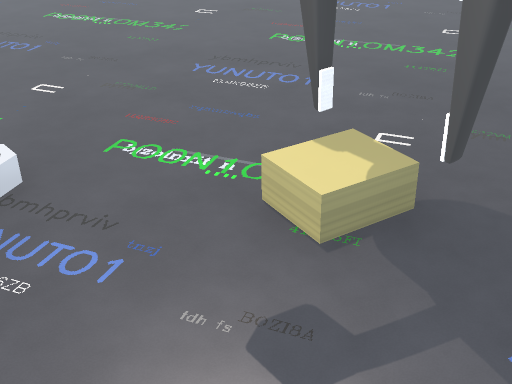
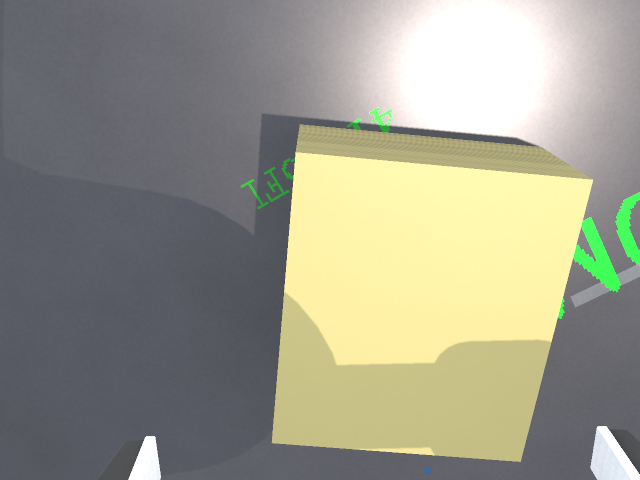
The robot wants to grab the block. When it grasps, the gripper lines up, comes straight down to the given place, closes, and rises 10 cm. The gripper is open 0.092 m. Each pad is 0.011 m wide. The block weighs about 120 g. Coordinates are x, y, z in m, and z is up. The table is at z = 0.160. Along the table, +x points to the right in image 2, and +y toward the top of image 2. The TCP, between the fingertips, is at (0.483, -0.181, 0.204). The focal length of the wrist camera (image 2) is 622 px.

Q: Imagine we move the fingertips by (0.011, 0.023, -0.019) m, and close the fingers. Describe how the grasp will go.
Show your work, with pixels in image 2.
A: Open fingertips: (218, 317) and (621, 308)
Their height above the table: 0.025 m
Way in: clear.
The fingers overlap it by 0.006 m from their tips.
Width at the pads: 0.060 m
Once gripped, the pads press on it about 5° from head-on.
Weight: about 120 g
Center of mass: (409, 292), 0.001 m horizontally from the middle of where it's gripped
The pads can hold that.
Answer: It's held firmly, and lifts cleanly.

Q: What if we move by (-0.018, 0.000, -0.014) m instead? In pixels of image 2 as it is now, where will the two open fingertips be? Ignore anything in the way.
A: (93, 416) and (489, 408)
